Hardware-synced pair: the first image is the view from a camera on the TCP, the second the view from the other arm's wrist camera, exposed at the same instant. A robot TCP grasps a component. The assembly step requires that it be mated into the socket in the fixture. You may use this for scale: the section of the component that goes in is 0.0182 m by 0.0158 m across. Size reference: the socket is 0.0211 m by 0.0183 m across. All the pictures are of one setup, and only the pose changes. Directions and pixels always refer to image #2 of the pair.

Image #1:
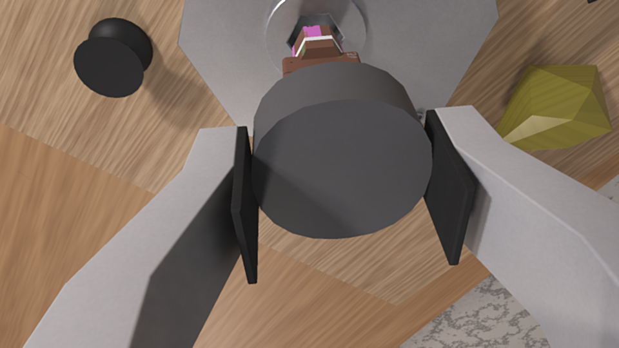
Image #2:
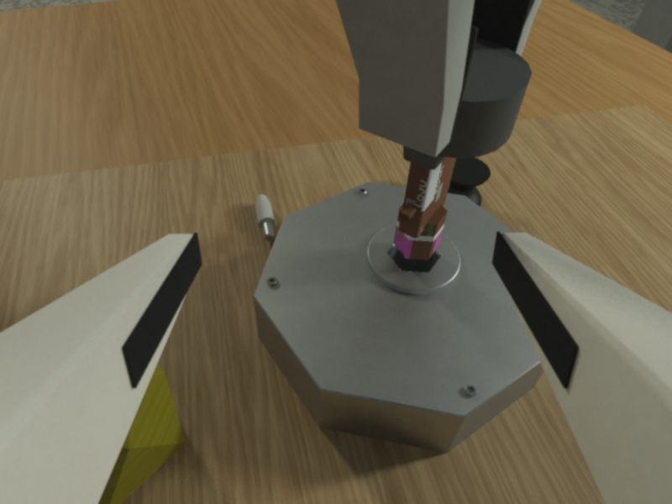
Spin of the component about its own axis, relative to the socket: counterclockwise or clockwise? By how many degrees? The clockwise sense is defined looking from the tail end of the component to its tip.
0°
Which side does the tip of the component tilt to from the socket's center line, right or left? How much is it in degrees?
0°
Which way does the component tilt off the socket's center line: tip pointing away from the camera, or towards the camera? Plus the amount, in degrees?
0°
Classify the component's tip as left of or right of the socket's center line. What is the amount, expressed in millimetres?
0.0 mm
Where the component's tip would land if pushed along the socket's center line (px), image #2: (413, 254)

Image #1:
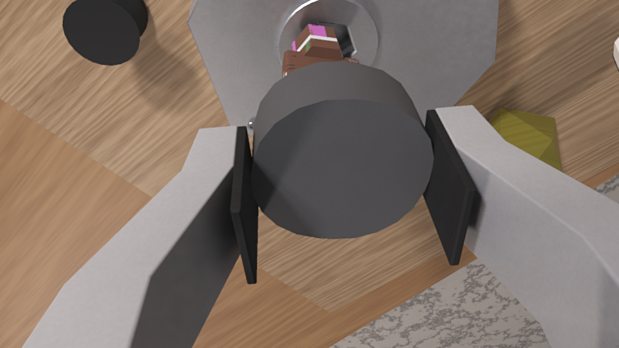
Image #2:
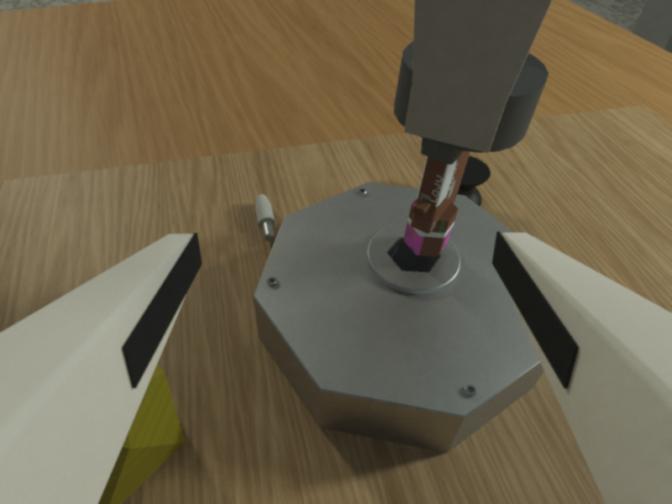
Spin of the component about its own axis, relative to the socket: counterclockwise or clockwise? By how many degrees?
0°
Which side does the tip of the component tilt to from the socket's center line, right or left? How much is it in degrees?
2° left
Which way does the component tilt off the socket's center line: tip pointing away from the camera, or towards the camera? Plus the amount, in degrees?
2° towards
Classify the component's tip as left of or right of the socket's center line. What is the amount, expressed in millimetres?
3.4 mm right
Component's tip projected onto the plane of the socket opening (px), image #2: (423, 248)
